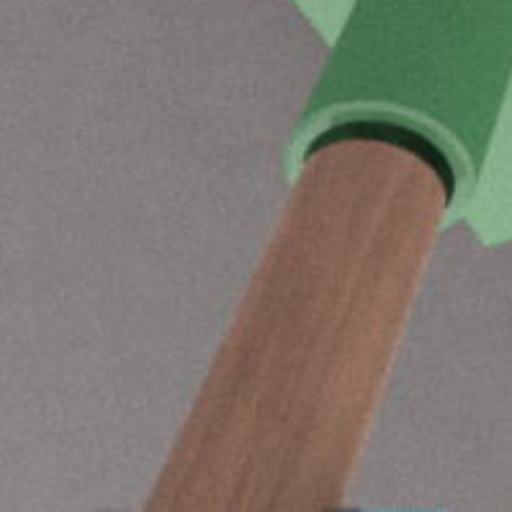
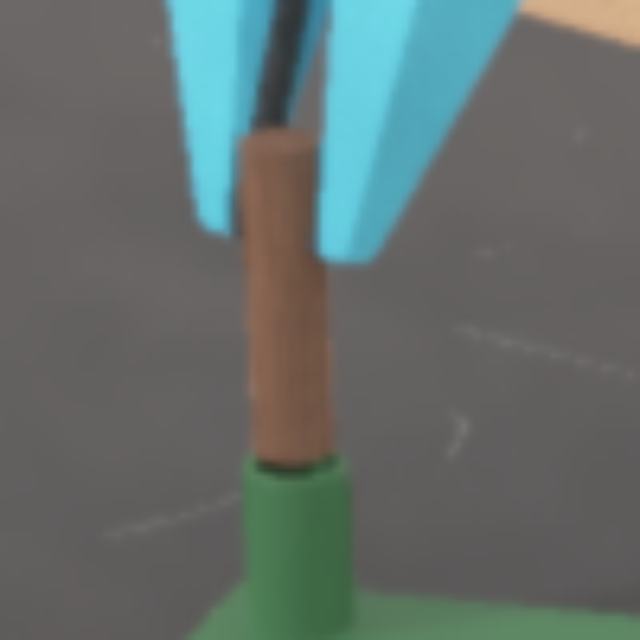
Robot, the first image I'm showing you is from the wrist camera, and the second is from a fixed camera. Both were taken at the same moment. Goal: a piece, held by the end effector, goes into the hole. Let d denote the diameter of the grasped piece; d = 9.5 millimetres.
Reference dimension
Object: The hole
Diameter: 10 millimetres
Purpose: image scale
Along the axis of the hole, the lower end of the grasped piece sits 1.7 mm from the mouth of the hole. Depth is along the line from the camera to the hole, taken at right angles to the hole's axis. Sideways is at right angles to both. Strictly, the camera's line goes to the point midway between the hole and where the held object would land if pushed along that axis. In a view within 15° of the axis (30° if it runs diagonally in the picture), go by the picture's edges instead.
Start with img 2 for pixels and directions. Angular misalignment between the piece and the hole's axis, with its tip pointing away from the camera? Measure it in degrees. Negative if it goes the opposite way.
0
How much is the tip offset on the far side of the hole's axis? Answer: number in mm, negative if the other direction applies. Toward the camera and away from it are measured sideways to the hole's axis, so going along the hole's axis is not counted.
0.0
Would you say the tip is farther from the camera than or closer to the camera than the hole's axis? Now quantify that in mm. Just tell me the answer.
0.0 mm
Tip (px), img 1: (371, 194)
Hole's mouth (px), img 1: (379, 177)
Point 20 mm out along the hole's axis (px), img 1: (277, 433)
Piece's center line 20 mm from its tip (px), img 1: (265, 459)
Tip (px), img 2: (295, 448)
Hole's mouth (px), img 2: (295, 462)
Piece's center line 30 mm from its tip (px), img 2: (283, 201)
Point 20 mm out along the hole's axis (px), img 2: (288, 298)
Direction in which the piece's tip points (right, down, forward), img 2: [0.02, 0.93, 0.37]
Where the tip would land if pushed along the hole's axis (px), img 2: (295, 462)
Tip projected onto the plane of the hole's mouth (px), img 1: (379, 177)
